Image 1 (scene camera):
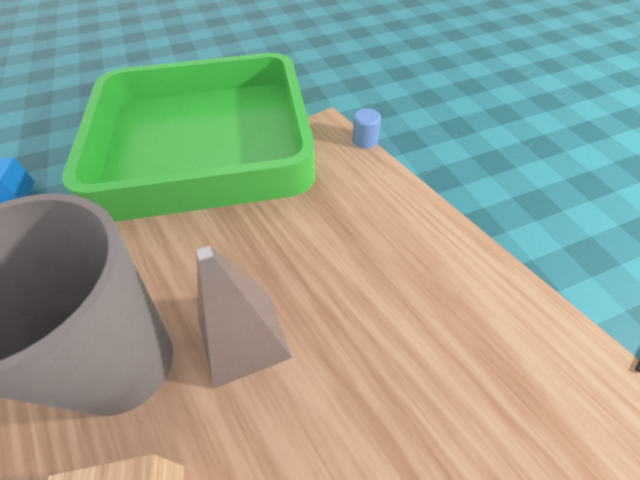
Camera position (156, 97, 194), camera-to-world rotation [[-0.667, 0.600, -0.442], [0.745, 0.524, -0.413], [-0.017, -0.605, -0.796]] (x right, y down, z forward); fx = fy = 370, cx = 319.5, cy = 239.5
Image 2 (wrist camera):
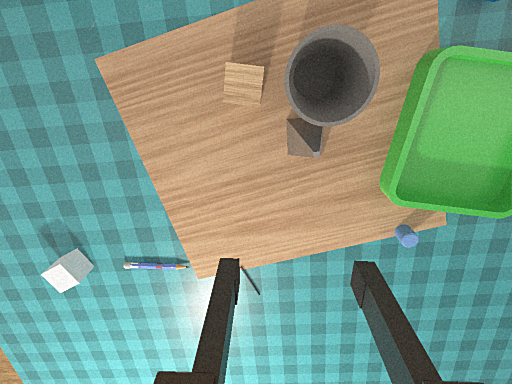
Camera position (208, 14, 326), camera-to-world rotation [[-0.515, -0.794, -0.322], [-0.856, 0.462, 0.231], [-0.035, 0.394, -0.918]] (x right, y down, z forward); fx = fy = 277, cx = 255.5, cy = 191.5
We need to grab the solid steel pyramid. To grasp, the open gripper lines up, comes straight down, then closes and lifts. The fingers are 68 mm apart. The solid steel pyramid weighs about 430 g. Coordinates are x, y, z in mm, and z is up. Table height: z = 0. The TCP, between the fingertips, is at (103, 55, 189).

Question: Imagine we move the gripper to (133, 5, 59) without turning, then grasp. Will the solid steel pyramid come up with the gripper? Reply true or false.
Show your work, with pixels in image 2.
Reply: Open fingertips: (278, 140) and (349, 141)
Their height above the table: 59 mm
Way in: clear.
The fingers overlap it by 21 mm from their tips.
Width at the pads: 15 mm
Once gripped, the pads press on it about 15° from head-on.
Weight: about 430 g
Center of mass: (307, 140), 4 mm horizontally from the middle of where it's gripped
The pads can hold that.
Answer: true

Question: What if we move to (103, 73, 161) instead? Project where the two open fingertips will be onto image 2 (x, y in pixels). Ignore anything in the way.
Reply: (222, 253) and (316, 256)

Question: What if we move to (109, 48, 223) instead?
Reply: (238, 300) and (379, 304)
